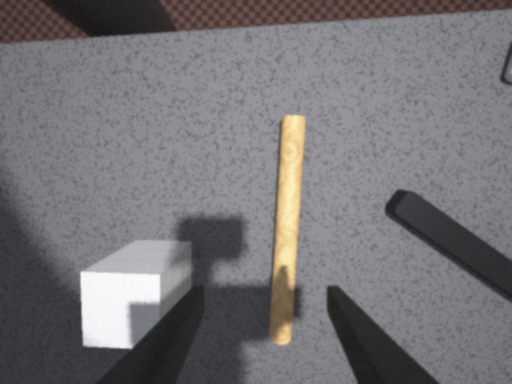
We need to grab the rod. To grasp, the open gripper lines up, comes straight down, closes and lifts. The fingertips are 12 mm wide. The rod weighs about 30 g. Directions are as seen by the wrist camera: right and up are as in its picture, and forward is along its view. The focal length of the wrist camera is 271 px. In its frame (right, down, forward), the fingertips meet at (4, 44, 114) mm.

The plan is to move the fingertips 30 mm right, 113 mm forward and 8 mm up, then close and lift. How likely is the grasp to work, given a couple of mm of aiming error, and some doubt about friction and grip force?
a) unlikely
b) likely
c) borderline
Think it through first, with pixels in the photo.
Open fingertips: (266, 235) and (327, 235)
Their height above the table: 6 mm
Way in: clear.
The fingers overlap it by 12 mm from their tips.
Width at the pads: 18 mm
Once gripped, the pads press on it head-on.
Weight: about 30 g
Center of mass: (286, 231), 4 mm horizontally from the middle of where it's gripped
The pads can hold that.
Answer: b

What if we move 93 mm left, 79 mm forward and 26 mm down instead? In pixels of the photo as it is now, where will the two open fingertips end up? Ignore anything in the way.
(95, 290) and (166, 290)

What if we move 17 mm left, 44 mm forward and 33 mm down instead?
(190, 324) and (277, 324)
